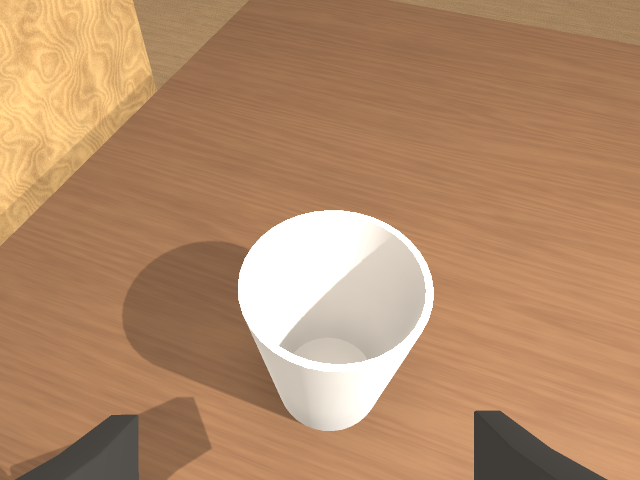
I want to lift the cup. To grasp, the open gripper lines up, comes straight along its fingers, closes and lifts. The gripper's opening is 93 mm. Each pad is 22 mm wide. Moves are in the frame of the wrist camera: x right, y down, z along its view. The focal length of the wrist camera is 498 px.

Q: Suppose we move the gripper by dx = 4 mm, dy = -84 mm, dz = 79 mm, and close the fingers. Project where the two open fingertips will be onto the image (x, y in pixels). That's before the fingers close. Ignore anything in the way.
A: (213, 182) and (426, 182)

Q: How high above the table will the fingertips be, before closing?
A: 139 mm

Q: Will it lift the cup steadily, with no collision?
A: No.

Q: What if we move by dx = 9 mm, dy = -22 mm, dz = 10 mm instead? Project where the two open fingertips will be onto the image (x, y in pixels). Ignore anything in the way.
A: (180, 364) and (492, 361)

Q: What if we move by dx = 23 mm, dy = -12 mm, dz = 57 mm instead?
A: (250, 361) and (486, 359)

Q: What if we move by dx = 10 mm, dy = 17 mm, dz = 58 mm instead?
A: (219, 435) and (455, 432)
